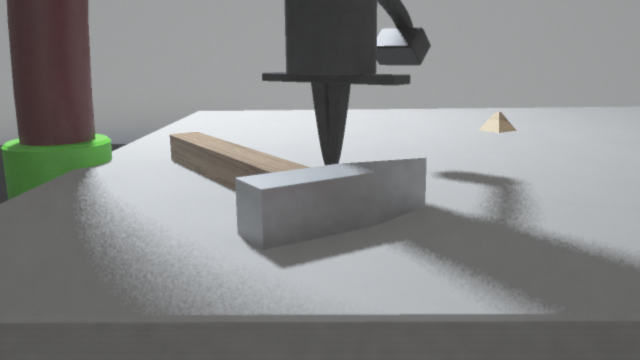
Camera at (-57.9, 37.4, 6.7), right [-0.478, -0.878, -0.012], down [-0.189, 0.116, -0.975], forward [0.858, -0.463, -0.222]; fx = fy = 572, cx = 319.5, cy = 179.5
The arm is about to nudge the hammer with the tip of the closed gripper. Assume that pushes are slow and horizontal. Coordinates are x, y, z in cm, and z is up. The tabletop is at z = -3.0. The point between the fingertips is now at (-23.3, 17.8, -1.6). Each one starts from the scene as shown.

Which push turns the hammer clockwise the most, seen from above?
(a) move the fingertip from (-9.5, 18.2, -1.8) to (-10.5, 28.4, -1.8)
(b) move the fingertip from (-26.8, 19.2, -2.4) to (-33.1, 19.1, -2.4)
(b)

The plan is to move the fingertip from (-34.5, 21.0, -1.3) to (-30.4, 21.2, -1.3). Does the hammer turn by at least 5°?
Yes.

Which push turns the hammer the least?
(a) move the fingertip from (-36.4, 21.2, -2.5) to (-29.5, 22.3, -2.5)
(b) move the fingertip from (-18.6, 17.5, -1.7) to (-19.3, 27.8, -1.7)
(a)

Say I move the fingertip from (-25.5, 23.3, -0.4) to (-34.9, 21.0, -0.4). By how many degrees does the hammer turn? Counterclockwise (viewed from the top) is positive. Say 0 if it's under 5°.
0

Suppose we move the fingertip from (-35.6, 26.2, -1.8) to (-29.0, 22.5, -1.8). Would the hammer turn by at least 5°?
Yes
